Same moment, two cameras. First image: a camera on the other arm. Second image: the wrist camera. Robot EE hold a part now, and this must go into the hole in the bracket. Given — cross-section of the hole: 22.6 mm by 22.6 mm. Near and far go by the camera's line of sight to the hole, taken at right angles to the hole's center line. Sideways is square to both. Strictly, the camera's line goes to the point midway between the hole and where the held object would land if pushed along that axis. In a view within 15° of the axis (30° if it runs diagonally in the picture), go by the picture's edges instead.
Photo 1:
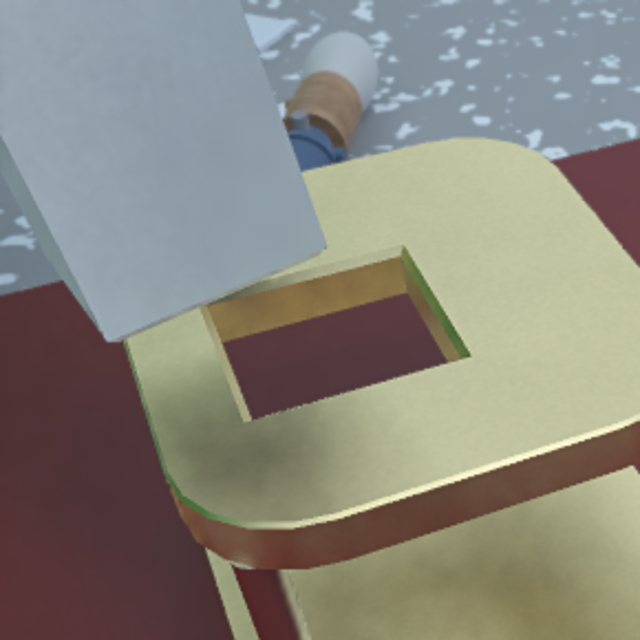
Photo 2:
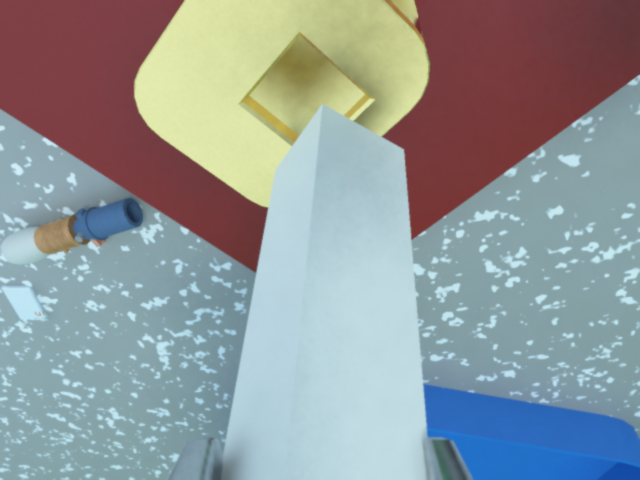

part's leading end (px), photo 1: [186, 258]
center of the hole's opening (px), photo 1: [330, 326]
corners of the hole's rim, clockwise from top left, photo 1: [205, 299], [398, 249], [461, 354], [250, 415]
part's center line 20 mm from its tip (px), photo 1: [101, 67]
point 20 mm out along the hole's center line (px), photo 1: [288, 161]
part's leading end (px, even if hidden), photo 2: [338, 157]
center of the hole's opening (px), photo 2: [305, 101]
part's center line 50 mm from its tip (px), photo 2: [327, 335]
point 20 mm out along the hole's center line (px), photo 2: [297, 142]
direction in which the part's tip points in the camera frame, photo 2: [0.06, -0.73, 0.68]
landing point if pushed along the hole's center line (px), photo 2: [339, 133]
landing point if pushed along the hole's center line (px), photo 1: [218, 354]

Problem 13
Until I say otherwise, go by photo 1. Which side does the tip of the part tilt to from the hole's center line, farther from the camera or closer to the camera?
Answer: closer

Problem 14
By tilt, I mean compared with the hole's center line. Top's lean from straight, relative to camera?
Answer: 5° away from the camera.

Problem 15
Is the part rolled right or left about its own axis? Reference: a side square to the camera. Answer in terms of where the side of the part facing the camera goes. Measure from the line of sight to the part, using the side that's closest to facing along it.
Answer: right

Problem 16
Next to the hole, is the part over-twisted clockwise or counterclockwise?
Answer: counterclockwise

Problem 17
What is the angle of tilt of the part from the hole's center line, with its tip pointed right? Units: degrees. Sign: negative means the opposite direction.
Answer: 5

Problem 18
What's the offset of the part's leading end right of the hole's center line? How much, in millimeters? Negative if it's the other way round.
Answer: -12.1

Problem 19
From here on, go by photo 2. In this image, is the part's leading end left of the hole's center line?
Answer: no

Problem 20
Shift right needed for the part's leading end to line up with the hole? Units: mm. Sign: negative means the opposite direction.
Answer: -9.7
